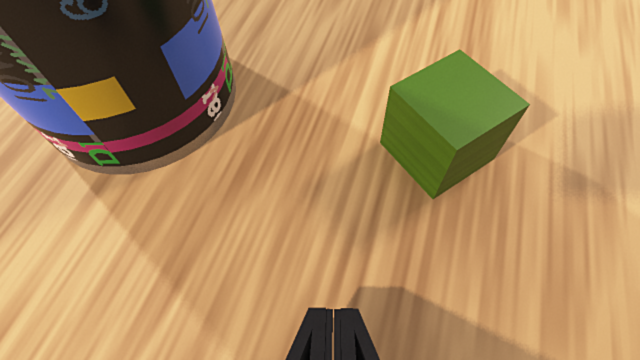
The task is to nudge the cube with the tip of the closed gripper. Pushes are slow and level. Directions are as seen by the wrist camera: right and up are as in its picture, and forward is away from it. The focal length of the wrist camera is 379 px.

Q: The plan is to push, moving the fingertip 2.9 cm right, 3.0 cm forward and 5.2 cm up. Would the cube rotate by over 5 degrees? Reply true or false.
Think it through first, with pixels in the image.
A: The push goes from (333, 322) to (423, 117).
In the image, it goes mostly up.
The center of mass is at (446, 125). Projected to the push's height, it's at (444, 130).
The push's line passes left of the center of mass.
Pushing up, left of the center of mass, turns it clockwise.
Answer: true

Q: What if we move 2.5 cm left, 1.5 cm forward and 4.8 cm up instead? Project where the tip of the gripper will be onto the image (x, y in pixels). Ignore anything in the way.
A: (238, 122)
